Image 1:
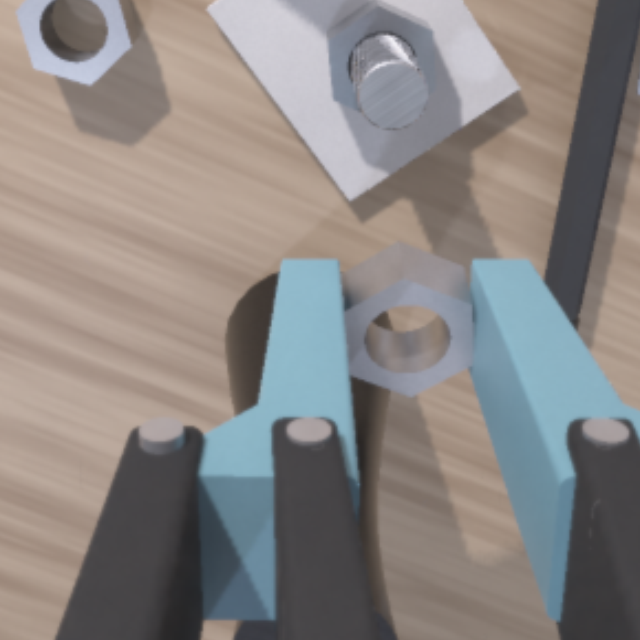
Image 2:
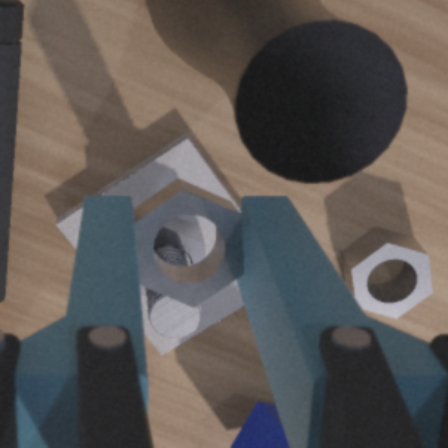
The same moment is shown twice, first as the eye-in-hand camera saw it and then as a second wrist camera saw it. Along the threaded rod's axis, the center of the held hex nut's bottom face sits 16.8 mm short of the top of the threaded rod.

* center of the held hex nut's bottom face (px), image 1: [402, 299]
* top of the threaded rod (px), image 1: [393, 96]
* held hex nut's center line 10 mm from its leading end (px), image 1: [407, 339]
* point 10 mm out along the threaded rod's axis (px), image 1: [398, 112]
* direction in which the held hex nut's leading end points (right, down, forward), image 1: [0.02, -0.50, 0.86]
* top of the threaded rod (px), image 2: [175, 316]
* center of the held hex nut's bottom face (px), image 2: [182, 234]
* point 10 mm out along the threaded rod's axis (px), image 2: [179, 342]
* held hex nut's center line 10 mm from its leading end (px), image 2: [188, 249]
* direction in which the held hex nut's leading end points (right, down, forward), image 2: [0.00, -0.16, 0.99]
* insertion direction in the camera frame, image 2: [0.01, -0.34, 0.94]
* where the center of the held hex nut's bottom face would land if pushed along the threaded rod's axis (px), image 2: [175, 199]
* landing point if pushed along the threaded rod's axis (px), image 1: [393, 257]
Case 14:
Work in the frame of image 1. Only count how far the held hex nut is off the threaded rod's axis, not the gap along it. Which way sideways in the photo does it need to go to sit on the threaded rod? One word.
right
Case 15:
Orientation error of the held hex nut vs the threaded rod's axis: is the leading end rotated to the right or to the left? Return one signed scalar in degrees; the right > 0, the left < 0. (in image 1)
4
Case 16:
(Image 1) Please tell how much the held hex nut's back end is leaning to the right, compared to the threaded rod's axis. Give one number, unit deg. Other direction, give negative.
-4
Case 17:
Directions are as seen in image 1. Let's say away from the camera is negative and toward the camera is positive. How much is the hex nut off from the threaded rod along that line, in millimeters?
-27.5 mm
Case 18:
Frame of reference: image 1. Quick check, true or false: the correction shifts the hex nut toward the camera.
True
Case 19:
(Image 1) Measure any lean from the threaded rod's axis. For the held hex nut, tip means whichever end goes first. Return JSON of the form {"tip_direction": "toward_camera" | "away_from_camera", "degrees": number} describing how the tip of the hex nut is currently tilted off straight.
{"tip_direction": "toward_camera", "degrees": 10}
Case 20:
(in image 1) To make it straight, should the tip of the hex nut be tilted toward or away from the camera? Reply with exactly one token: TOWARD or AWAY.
AWAY
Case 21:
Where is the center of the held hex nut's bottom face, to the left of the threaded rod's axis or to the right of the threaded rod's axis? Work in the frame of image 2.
right
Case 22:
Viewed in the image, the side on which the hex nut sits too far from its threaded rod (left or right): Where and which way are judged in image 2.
Right
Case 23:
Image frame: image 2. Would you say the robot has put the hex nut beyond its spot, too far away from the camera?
No
